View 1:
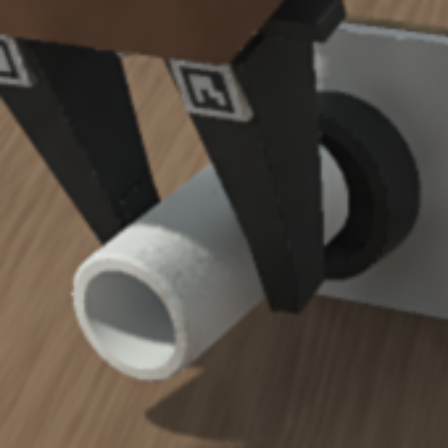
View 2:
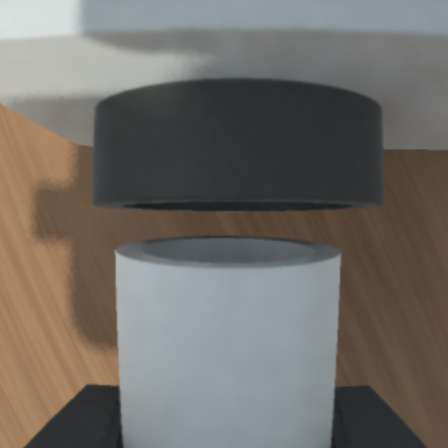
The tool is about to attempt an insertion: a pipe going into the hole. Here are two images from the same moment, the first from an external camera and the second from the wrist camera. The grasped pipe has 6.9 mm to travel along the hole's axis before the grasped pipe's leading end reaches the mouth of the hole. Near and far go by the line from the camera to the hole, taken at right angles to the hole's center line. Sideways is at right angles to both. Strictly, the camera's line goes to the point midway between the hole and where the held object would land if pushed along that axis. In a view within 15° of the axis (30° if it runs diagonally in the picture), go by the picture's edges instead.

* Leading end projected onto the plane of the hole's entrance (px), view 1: (305, 175)
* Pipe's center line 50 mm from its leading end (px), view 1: (181, 276)
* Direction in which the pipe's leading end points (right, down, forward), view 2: [0.01, -1.00, -0.04]
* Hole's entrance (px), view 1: (312, 196)

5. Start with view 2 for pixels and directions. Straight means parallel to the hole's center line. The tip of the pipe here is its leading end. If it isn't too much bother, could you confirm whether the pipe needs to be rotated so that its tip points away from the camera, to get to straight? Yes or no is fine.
Yes

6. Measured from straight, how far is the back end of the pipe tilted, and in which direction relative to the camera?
6.3°, away from the camera
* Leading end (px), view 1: (291, 184)
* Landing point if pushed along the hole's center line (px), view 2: (228, 205)
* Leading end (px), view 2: (228, 248)
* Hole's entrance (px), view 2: (238, 207)
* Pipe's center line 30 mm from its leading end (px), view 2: (226, 420)
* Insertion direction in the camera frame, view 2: [0.00, -1.00, 0.07]
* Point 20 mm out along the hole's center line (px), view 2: (238, 323)

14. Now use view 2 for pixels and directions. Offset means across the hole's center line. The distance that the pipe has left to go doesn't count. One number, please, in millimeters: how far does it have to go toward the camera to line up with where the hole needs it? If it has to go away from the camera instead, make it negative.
-6 mm

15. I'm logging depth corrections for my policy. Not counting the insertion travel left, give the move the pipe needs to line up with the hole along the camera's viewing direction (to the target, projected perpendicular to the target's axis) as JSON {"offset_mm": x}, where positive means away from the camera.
{"offset_mm": 6}
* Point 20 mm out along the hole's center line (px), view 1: (271, 224)
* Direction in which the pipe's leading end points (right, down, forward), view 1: [0.45, -0.35, 0.82]
